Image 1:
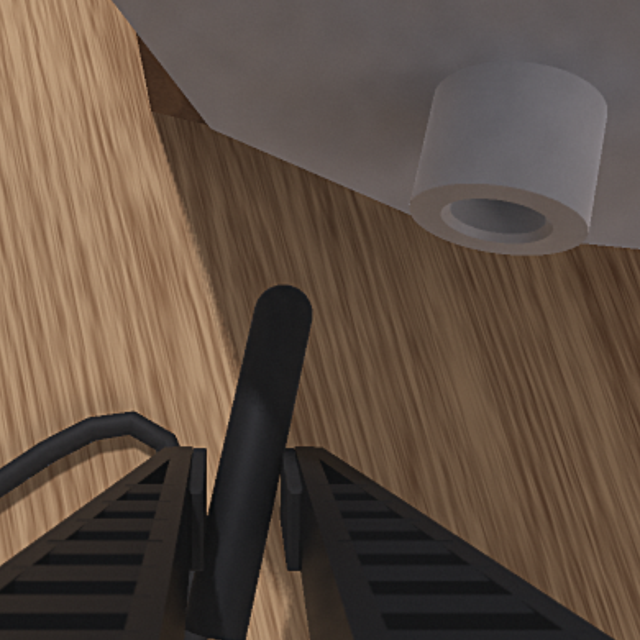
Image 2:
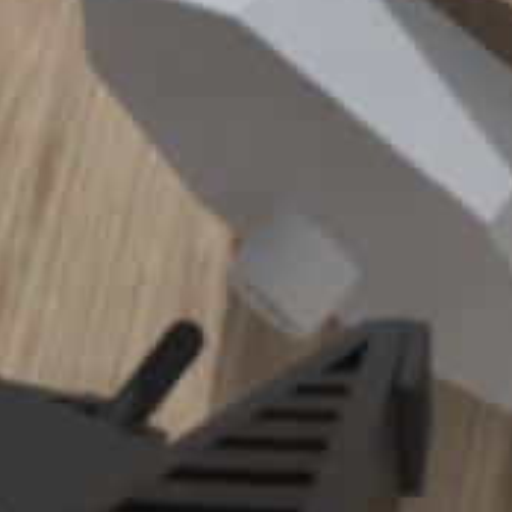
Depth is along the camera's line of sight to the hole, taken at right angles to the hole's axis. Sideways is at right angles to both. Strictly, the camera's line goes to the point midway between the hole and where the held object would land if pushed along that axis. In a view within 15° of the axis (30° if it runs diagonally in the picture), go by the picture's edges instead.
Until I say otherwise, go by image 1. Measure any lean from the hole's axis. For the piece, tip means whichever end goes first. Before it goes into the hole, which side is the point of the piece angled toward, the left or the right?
It's angled toward the left.
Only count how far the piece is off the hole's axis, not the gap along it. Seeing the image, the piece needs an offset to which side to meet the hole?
The right
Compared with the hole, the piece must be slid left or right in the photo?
Right
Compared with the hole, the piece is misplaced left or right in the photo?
Left
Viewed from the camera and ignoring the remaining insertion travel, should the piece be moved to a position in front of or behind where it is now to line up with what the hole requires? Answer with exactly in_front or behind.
in_front
